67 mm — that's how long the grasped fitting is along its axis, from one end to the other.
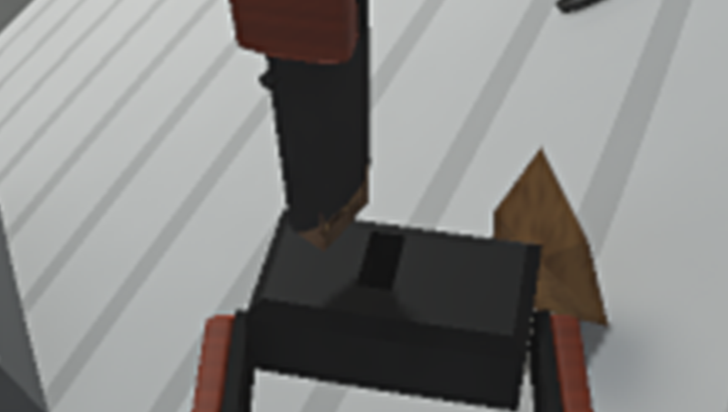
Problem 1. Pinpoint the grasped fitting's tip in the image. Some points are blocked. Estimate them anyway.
(333, 219)

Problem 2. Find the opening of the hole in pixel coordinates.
(381, 260)

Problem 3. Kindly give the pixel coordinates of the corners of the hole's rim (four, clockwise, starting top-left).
(371, 230), (406, 235), (392, 290), (355, 285)

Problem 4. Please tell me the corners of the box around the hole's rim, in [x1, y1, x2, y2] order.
[355, 230, 406, 290]

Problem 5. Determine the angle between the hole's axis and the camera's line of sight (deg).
39°

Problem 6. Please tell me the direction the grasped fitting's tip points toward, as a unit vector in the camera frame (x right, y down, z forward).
[-0.01, 0.56, 0.83]

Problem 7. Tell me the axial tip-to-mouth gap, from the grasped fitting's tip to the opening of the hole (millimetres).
7.9 mm

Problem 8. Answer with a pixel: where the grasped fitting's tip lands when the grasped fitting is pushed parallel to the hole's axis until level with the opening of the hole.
(336, 255)

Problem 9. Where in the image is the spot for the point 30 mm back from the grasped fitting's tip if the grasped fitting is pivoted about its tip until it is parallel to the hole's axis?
(318, 52)

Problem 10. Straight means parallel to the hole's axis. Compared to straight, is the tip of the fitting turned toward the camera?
No

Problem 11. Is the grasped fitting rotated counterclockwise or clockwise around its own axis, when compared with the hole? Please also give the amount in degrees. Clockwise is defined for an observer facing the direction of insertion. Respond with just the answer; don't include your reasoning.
clockwise, 26°

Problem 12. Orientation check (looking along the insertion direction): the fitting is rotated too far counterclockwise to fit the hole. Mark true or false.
False

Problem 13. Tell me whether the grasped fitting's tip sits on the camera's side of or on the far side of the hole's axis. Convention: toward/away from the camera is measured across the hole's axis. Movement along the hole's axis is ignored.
far side

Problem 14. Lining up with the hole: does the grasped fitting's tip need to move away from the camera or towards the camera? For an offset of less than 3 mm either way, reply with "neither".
neither

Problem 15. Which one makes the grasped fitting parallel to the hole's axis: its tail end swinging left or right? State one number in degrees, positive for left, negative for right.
1
